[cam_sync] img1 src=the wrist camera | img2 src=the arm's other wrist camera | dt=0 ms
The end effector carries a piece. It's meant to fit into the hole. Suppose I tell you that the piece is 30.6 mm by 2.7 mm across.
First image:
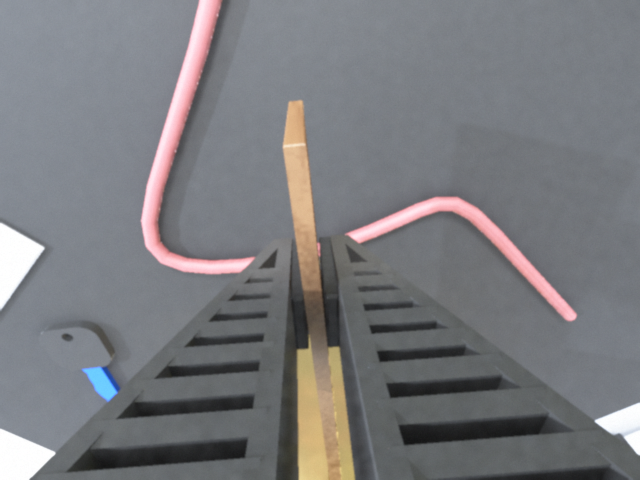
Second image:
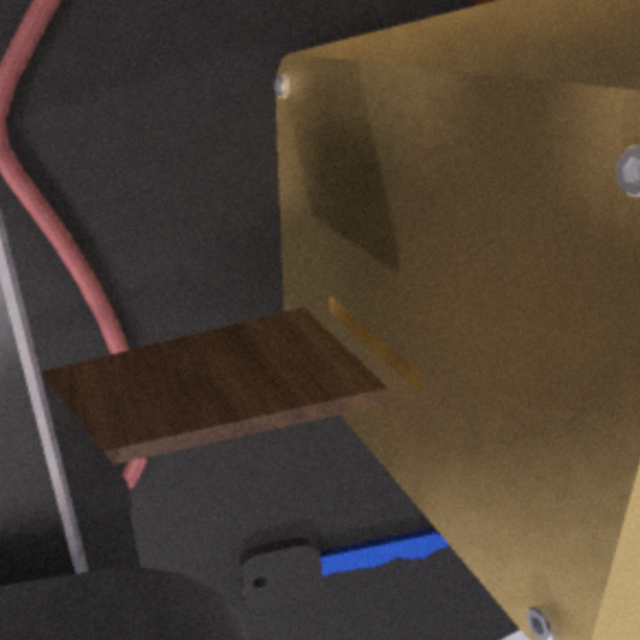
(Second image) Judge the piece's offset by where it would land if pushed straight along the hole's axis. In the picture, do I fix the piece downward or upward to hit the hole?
Fix it upward in the picture.
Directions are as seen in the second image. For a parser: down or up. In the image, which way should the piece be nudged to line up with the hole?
up
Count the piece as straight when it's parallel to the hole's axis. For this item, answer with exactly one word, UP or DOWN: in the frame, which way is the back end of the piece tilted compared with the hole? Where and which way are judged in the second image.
DOWN
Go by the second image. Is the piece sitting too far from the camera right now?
No
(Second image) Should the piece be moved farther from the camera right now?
Yes
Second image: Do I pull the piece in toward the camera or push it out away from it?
Push it out away from the camera, 1.3 mm.
